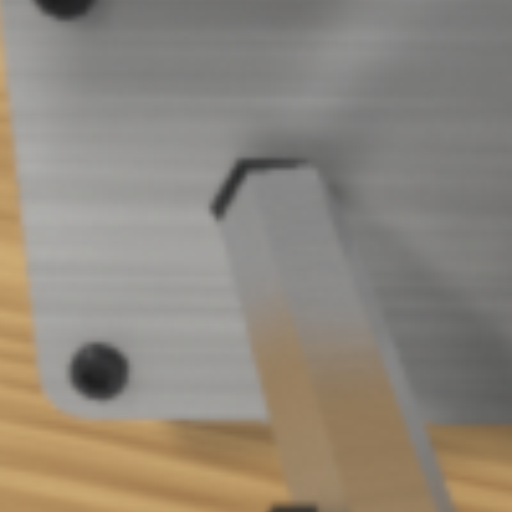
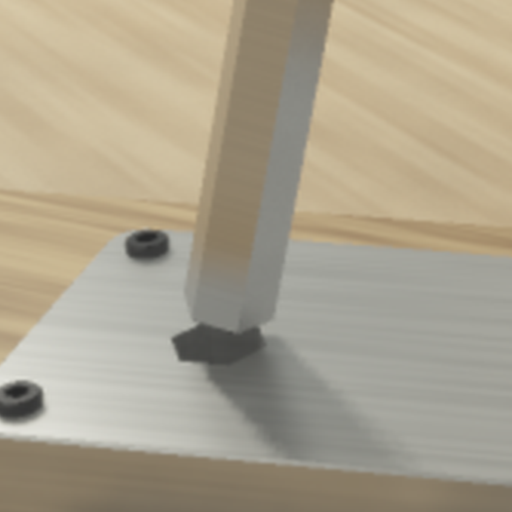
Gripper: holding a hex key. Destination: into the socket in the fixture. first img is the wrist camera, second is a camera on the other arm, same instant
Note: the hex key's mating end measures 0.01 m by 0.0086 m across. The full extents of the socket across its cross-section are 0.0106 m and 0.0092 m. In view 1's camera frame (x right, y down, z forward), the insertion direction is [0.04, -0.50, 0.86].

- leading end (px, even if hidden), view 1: x=280, y=214
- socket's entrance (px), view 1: x=274, y=208
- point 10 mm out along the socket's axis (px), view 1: x=264, y=270
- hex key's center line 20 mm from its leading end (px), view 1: x=323, y=350
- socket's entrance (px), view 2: x=218, y=342
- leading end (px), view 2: x=227, y=311
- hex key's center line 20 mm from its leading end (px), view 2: x=257, y=144
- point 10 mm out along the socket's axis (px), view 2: x=212, y=255
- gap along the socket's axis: 3.1 mm
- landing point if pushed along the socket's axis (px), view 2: x=229, y=337
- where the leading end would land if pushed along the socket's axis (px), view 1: x=283, y=196
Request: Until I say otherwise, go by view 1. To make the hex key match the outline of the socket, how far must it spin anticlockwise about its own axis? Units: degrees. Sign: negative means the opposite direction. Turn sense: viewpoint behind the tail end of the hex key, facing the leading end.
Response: 0.3
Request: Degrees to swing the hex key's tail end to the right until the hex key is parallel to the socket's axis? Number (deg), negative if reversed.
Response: -13.0
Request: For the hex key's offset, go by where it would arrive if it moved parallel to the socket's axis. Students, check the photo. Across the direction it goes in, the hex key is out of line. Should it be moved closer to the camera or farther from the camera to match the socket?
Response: Farther
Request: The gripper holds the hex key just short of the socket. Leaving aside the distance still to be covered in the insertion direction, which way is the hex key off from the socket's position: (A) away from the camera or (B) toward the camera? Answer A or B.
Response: B
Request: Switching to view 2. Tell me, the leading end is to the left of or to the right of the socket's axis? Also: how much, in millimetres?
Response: 1.1 mm right
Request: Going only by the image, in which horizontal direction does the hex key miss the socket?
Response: Rightward
